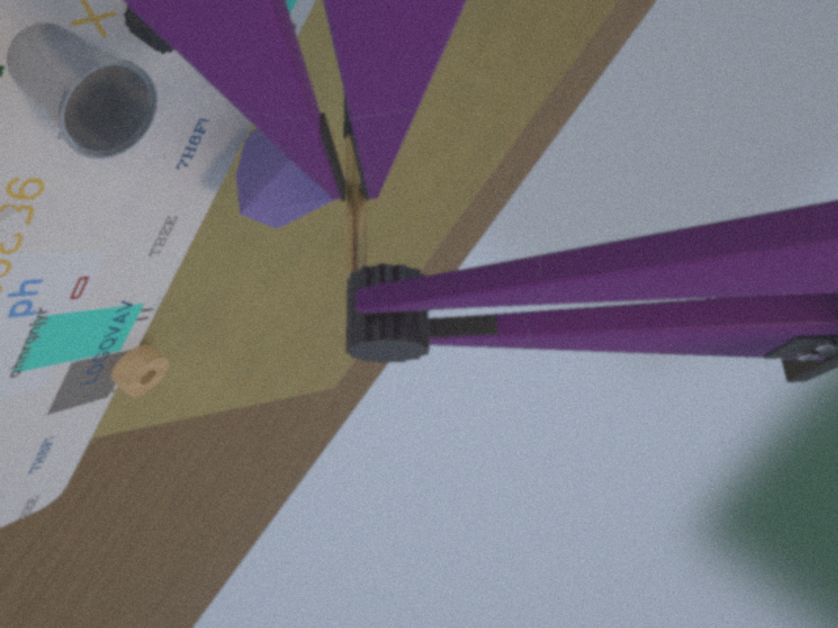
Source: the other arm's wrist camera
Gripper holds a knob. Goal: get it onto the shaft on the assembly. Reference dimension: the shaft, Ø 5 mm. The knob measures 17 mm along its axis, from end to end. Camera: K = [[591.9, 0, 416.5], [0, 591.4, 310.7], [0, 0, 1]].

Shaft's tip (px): (356, 273)
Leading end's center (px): (387, 280)
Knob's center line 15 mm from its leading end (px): (387, 345)
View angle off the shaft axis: 76°
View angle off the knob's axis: 67°
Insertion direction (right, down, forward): [-0.01, -0.98, 0.17]
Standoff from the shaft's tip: 1.7 mm
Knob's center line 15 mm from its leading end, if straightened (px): (387, 347)
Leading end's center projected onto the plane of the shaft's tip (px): (387, 272)

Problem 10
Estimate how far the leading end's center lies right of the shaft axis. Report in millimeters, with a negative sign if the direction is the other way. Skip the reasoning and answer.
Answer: 6.9

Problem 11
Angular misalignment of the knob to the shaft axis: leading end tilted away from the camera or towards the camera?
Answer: Away

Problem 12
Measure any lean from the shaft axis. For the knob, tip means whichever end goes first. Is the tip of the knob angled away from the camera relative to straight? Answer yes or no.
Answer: yes
